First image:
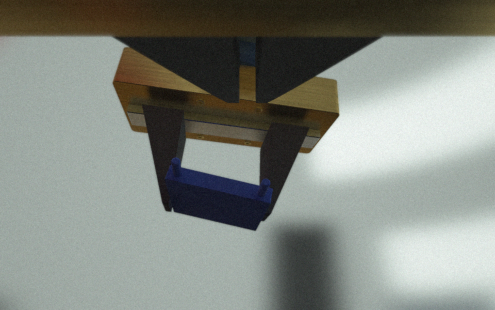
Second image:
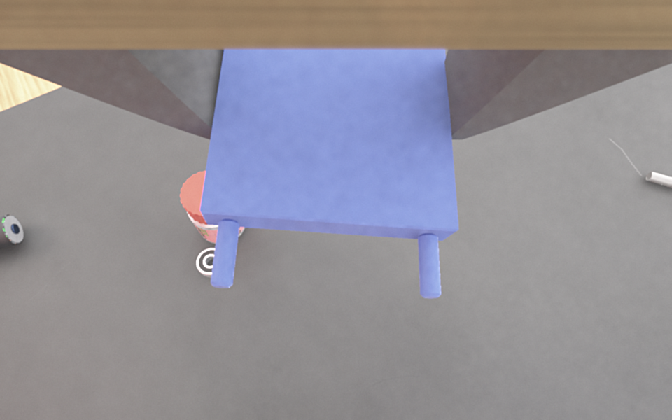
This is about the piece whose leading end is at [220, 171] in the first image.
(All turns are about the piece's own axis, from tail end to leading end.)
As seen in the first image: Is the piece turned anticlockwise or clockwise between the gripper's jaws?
clockwise

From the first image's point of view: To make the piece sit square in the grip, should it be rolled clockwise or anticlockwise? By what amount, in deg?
anticlockwise, 8.0°

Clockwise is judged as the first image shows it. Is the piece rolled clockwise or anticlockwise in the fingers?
clockwise
